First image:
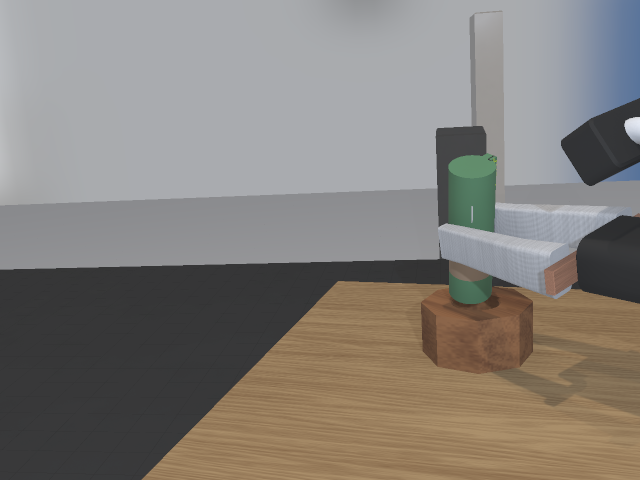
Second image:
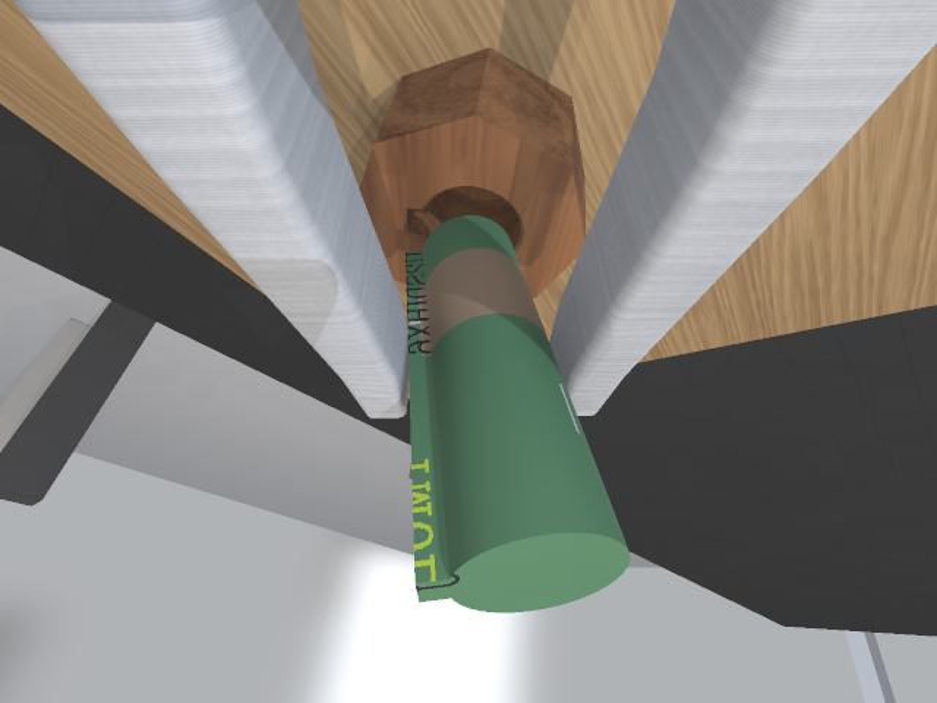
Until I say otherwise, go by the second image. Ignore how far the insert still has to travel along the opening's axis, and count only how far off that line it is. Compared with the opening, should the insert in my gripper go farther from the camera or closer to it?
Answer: It should go closer to the camera.

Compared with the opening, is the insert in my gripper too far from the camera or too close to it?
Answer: It's too far from the camera.

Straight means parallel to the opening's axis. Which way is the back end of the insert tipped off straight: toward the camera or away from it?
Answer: The back end is tipped toward the camera.

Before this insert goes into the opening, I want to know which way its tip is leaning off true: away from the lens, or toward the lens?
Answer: Away from the lens

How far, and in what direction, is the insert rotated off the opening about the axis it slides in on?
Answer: 4 degrees counterclockwise

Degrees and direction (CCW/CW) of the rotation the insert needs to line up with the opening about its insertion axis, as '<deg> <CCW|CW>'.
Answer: 4 CW

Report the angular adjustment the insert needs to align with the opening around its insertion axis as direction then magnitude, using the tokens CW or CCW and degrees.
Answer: CW 4

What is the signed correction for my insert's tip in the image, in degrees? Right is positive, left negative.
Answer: 12°

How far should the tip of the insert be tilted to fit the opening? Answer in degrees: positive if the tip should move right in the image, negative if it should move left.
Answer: +12°
